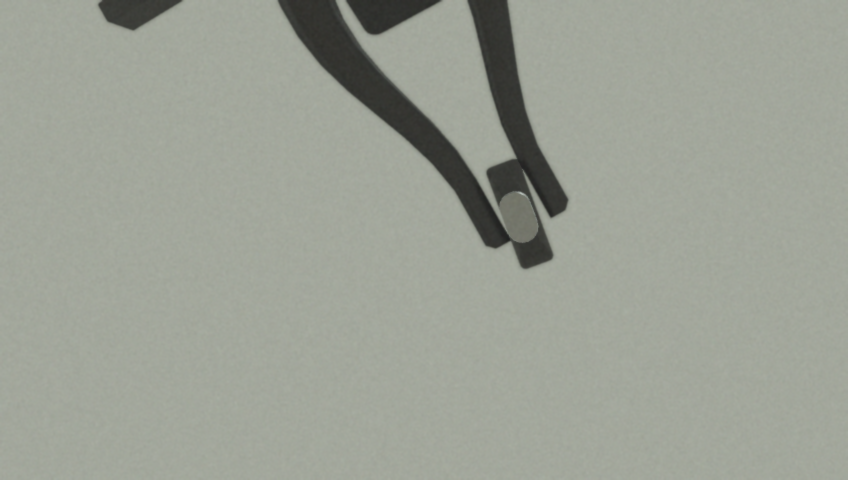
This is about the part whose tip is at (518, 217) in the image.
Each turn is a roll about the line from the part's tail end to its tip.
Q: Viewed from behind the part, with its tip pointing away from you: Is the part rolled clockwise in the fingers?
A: no
